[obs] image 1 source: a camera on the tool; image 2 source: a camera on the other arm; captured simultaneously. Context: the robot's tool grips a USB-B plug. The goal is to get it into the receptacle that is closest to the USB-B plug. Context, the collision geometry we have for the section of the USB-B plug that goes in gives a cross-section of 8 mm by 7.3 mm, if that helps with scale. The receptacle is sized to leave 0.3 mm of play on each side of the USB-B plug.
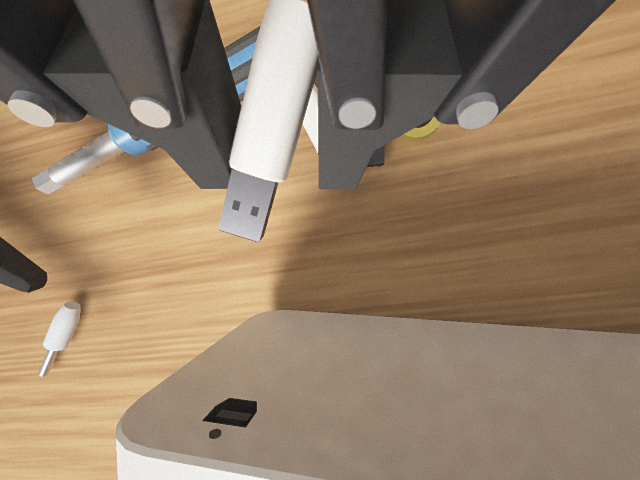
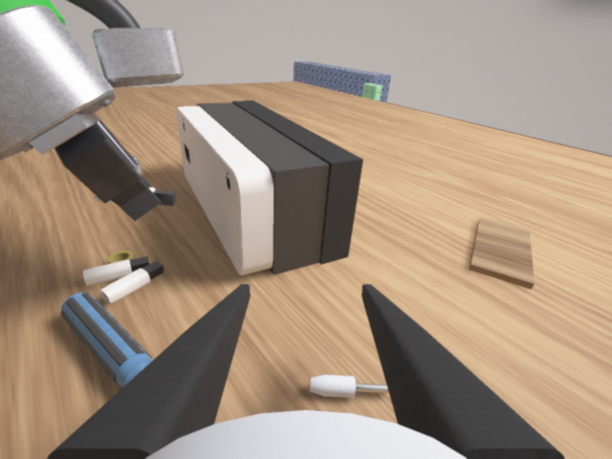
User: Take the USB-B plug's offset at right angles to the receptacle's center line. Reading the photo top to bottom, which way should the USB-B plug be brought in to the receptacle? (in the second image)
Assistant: Toward the top
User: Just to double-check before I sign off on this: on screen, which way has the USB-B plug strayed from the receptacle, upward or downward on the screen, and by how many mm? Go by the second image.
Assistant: Downward, 5.1 mm
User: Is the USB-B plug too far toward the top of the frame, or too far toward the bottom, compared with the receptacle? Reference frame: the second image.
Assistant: Too far toward the bottom
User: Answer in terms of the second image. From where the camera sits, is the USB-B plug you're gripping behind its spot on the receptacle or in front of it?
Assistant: Behind
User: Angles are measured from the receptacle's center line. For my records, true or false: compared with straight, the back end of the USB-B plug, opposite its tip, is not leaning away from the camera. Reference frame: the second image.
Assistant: False
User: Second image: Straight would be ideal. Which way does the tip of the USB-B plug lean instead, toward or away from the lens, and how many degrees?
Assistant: Toward the lens, 15°
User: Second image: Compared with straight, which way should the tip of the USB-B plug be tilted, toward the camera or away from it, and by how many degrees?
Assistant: Away from the camera, 15°
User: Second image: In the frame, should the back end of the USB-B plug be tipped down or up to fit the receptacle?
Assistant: down
